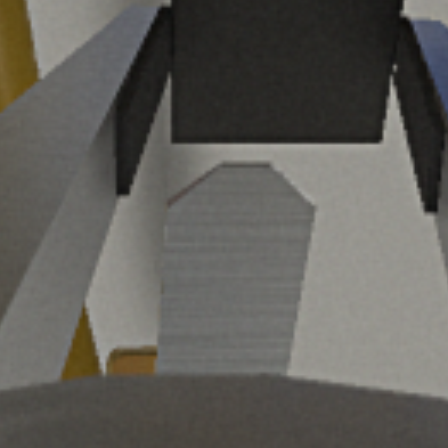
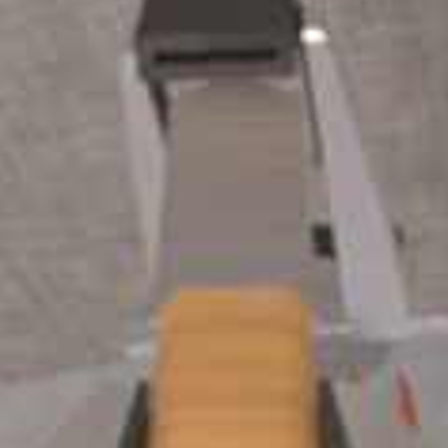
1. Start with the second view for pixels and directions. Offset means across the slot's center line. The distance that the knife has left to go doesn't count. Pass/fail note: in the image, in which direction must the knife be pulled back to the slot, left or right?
Left
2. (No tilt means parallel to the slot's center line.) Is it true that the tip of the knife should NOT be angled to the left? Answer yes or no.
yes
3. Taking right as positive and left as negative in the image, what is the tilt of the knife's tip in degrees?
-3°
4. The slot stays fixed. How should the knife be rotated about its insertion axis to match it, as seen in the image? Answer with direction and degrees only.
counterclockwise 3 degrees
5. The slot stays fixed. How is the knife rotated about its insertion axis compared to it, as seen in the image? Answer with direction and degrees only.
clockwise 3 degrees
